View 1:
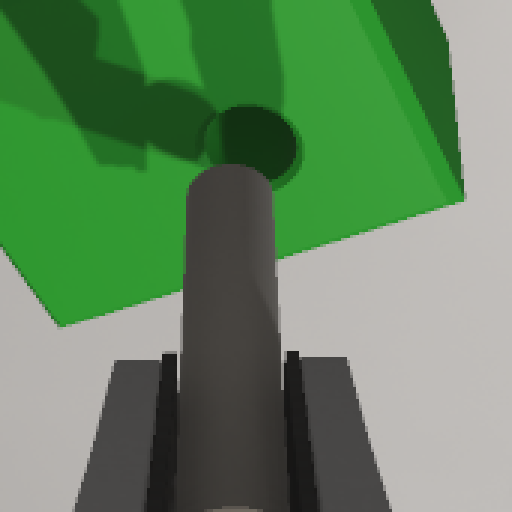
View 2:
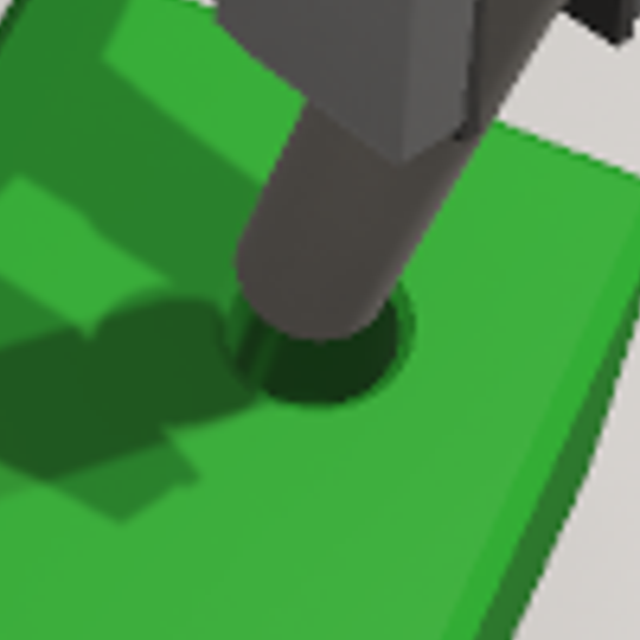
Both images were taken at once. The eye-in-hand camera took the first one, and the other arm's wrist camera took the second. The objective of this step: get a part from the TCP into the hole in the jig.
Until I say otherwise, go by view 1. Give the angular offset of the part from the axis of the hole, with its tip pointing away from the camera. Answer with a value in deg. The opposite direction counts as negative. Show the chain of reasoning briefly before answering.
If it were straight, the part would be seen about 36° from end-on
It's seen about 44° from end-on
Its rear end leans 44 - 36 = 8° away from the camera, so its tip points towards the camera
=> -8
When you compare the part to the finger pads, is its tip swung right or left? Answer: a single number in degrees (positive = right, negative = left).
0
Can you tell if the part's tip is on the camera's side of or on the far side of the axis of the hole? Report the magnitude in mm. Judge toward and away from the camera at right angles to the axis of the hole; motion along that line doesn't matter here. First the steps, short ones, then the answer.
View 1: tip at (229, 192), hole at (249, 149)
View 2: tip at (309, 273), hole at (314, 322)
Let g be the gap along the axis, d the offset away from view 1's camera, and s the offset to the right in view 1
s ≈ -1.2 mm
In view 1 it looks 5.0 mm out along the axis: 0.56 g + 0.83 d + 0.01 s = 5.0
In view 2 it looks 2.9 mm out along the axis: 0.49 g - 0.71 d + 0.51 s = 2.9
Solving: g = 8.0 mm, d = 0.6 mm
=> 0.6 mm to the far side
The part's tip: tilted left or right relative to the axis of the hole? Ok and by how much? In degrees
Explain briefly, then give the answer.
Tip at (229, 192)
30 mm back along its center line: (231, 432)
If it were straight, that would be at (185, 397)
The difference has a component of 53.1 px right
At about 11.6 px/mm, that's 53.1 / 11.6 = 4.6 mm
Its rear end leans asin(4.6 / 30) = 9° that way, so its tip points left
=> 9° left
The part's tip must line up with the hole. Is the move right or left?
Right
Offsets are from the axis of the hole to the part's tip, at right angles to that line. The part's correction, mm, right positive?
1.2 mm
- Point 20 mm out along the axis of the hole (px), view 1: (227, 259)
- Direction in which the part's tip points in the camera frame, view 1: [-0.04, -0.61, 0.79]
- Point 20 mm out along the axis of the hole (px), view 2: (333, 151)
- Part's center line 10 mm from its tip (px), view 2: (352, 193)
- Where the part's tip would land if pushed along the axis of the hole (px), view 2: (302, 338)
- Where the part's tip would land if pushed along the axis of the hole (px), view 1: (238, 151)
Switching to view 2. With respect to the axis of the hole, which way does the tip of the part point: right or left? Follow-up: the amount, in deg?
11° left
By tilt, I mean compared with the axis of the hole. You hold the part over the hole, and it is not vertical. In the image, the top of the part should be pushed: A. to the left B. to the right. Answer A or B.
A
